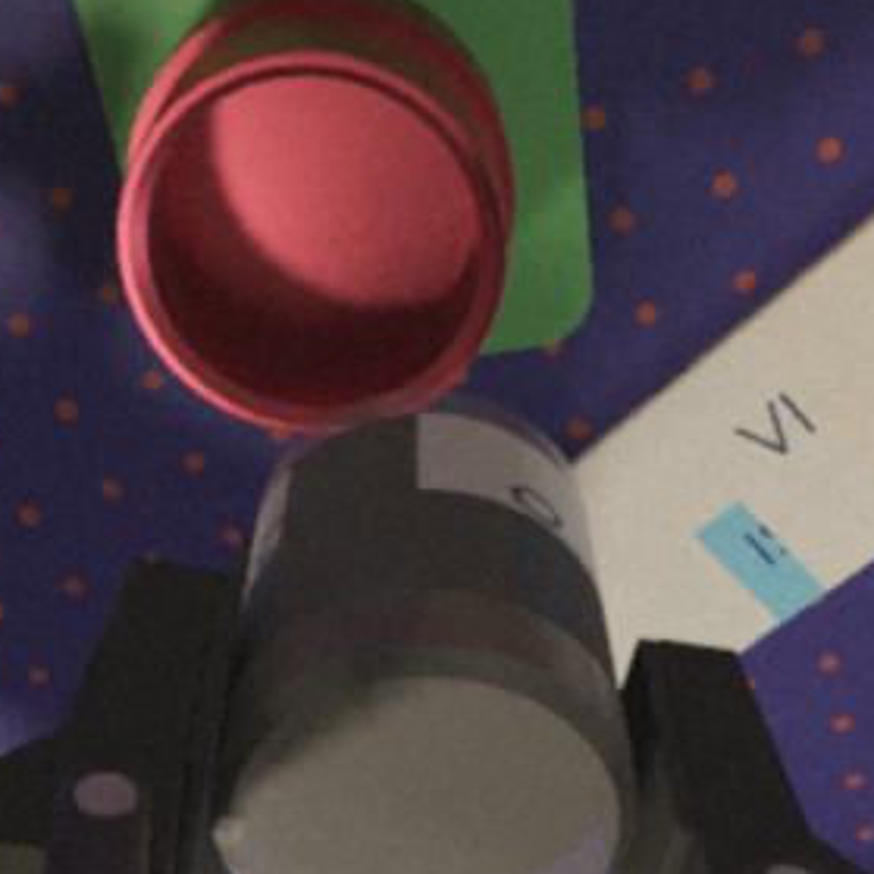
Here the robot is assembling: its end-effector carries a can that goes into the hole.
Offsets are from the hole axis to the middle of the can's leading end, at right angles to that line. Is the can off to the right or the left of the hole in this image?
The right
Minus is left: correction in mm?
-16.2 mm
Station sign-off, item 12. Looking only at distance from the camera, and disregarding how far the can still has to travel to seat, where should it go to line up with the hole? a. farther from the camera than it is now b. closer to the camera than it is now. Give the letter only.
b
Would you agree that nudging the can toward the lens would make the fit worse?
No
